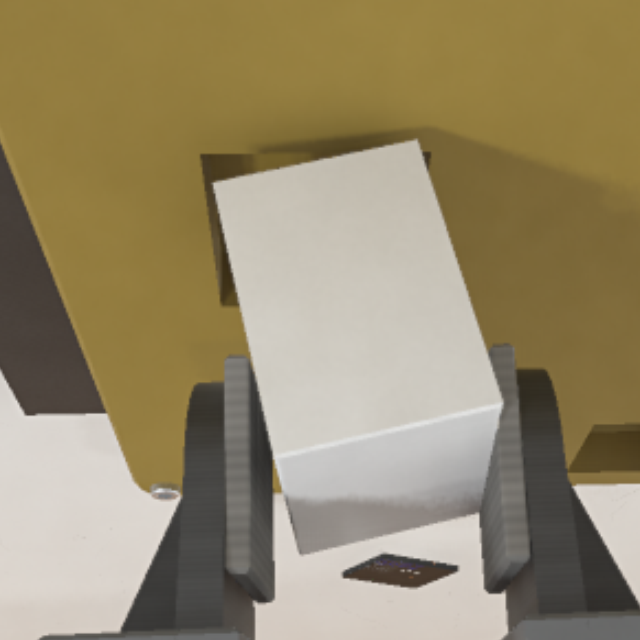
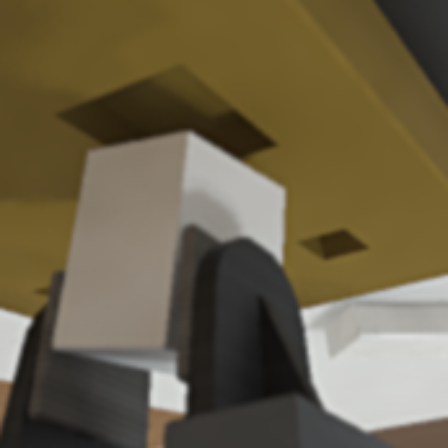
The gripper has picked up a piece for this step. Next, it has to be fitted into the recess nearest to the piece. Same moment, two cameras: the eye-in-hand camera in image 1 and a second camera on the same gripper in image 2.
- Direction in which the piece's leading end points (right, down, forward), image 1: [-0.23, -0.88, 0.42]
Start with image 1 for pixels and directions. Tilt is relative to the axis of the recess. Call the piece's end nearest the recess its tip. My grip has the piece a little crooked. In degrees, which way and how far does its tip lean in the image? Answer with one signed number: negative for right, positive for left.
11°
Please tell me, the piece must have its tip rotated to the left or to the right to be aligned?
To the right.
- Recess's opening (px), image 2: (172, 130)
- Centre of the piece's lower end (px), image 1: (323, 238)
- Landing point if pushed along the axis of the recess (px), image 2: (189, 146)
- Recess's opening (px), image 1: (315, 237)
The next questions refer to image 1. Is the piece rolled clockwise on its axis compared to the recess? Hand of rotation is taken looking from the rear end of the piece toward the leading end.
No
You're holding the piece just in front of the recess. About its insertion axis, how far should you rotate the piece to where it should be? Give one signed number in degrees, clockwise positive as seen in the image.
+4°
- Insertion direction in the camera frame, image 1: [-0.05, -0.91, 0.42]
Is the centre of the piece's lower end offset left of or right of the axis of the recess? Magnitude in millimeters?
0.9 mm right
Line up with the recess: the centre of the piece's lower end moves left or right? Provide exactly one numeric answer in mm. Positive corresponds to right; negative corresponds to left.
-0.9
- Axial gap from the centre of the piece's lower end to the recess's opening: 4.3 mm
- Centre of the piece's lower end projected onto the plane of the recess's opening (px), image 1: (322, 205)
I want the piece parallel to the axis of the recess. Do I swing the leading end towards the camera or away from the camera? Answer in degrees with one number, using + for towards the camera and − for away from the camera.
1
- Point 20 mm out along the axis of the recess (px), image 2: (176, 250)
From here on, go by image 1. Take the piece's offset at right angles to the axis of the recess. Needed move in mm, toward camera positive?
-6.2 mm
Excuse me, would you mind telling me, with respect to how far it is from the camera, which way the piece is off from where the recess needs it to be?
Too near the camera
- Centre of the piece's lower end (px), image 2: (190, 169)
